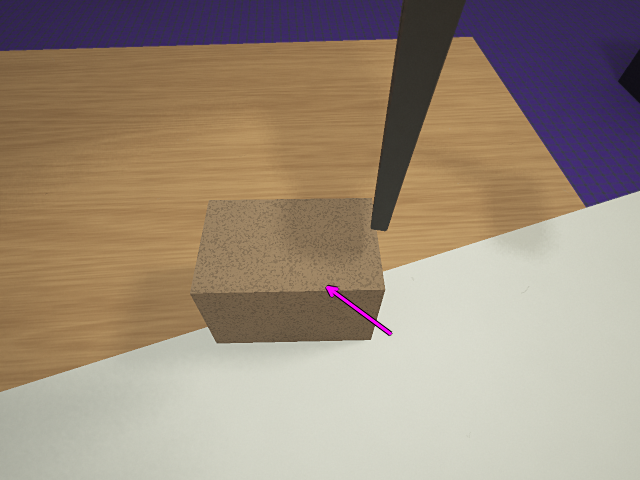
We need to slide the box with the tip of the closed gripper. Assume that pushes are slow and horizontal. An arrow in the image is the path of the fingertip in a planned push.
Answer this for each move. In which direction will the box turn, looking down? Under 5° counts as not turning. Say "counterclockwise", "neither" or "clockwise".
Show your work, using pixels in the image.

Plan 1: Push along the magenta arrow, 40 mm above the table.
Center of mass: (292, 272)
Path: (390, 333) to (328, 287)
The line of the push goes through the center of mass.
The fingertip meets that side 48° from head-on, so it slides along it, and the force ends up right of the center of mass.
That turns it counterclockwise.
Answer: counterclockwise
